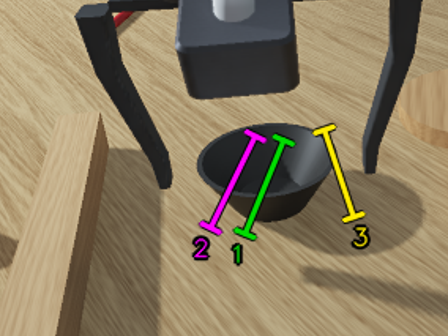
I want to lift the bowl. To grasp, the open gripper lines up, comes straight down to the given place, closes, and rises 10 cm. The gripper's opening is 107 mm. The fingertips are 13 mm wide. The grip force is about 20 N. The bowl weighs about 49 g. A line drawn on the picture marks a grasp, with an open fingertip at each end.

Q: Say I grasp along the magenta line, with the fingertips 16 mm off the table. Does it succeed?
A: Yes.
